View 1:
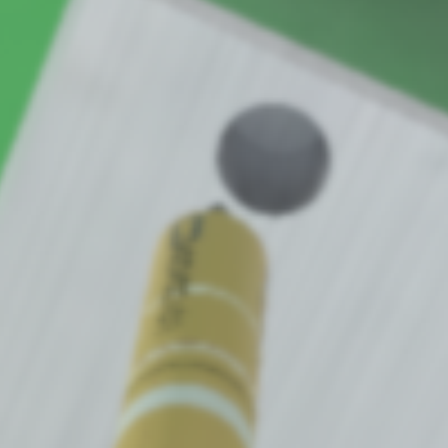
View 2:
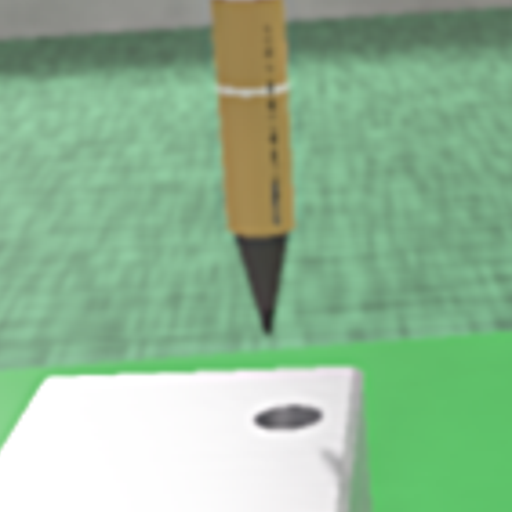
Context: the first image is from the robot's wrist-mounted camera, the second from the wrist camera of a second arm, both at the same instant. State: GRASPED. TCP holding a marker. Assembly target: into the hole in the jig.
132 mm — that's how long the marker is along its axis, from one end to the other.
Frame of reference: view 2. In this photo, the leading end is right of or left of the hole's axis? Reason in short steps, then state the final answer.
Leading end at (267, 334), hole at (287, 417)
Gap along the axis ≈ 13.8 mm
Pushed straight in, it lands at (275, 408)
Its miss has a component of 11.3 px left
Scale that way ≈ 5.72 px/mm
Offset = 11.3 / 5.72 = 2.0 mm
Answer: Left
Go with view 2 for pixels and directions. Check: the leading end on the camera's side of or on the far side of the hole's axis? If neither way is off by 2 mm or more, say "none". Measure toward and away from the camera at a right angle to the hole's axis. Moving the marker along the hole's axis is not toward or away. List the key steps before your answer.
View 2: leading end at (267, 334), hole at (287, 417)
View 1: leading end at (218, 207), hole at (273, 160)
Let g be the gap along the axis, d the offset away from view 2's camera, and s the offset to the right in view 2
s ≈ -2.0 mm
In view 2 it looks 14.5 mm out along the axis: 0.93 g + 0.36 d = 14.5
In view 1 it looks -5.0 mm across the axis (right is positive): -0.99 d + 0.17 s = -5.0
Solving: g = 13.8 mm, d = 4.7 mm
Answer: Far side
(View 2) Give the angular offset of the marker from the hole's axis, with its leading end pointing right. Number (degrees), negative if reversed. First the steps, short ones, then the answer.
Leading end at (267, 334)
30 mm back along its center line: (256, 156)
If it were straight, that would be at (249, 157)
The difference has a component of 7.2 px right
At about 6.18 px/mm, that's 7.2 / 6.18 = 1.2 mm
Its tail end leans asin(1.2 / 30) = 2° that way, so its leading end points left
Answer: -2
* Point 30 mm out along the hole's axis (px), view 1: (260, 260)
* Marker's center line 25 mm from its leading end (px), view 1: (207, 288)
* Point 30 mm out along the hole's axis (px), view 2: (270, 247)
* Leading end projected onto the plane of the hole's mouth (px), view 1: (226, 163)
